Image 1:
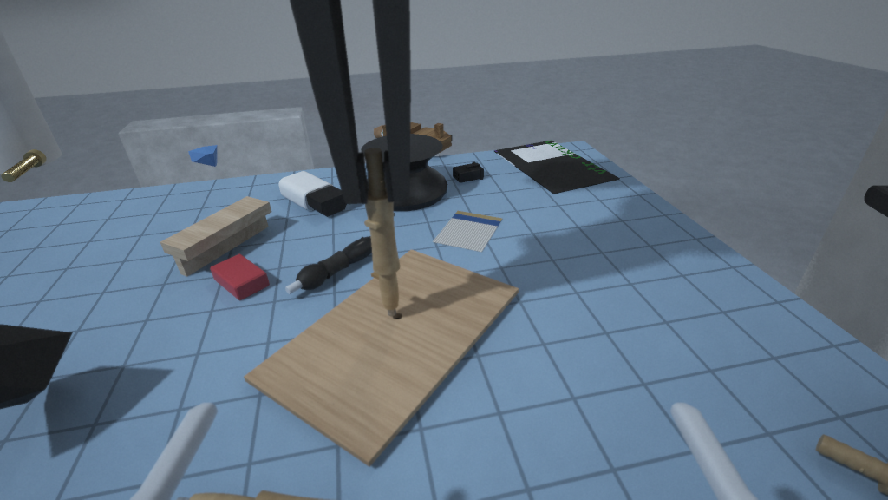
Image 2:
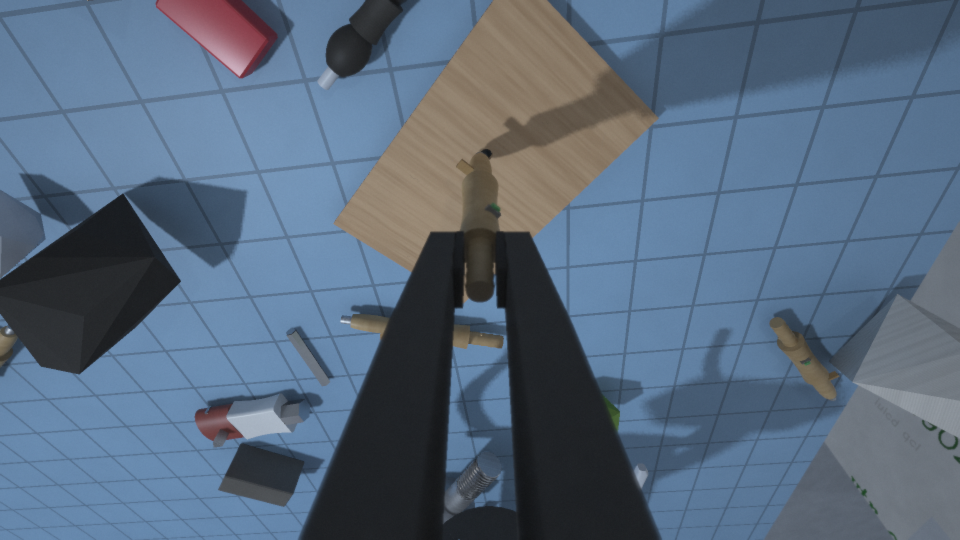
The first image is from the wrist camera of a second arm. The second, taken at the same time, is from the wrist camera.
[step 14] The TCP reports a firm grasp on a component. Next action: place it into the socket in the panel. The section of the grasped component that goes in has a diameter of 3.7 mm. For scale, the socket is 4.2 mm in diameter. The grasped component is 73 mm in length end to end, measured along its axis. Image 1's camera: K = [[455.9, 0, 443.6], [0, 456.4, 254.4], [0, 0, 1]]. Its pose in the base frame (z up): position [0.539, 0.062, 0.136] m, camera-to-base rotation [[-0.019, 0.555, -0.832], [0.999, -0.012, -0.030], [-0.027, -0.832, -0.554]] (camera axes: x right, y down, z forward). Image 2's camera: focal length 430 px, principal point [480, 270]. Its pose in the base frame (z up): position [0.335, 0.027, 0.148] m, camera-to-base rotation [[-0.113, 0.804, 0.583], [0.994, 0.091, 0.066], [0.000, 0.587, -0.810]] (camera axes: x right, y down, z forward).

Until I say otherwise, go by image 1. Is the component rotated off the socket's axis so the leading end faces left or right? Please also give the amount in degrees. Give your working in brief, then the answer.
Leading end at [392, 313]
50 mm back along its center line: [380, 210]
If it were straight, that would be at [380, 210]
The difference has a component of 0.0 px left
At about 2.72 px/mm, that's 0.0 / 2.72 = 0.0 mm
Its rear end leans asin(0.0 / 50) = 0° that way
Answer: 0°
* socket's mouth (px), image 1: [397, 316]
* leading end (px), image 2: [479, 156]
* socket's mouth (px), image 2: [486, 155]
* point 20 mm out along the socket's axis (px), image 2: [487, 179]
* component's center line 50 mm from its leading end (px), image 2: [479, 232]
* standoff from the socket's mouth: 1.6 mm
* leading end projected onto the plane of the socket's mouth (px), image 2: [479, 155]
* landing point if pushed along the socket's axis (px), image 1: [392, 316]
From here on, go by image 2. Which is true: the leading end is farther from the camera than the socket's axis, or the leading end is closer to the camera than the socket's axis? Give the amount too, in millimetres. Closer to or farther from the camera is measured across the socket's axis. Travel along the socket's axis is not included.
closer, 0.1 mm
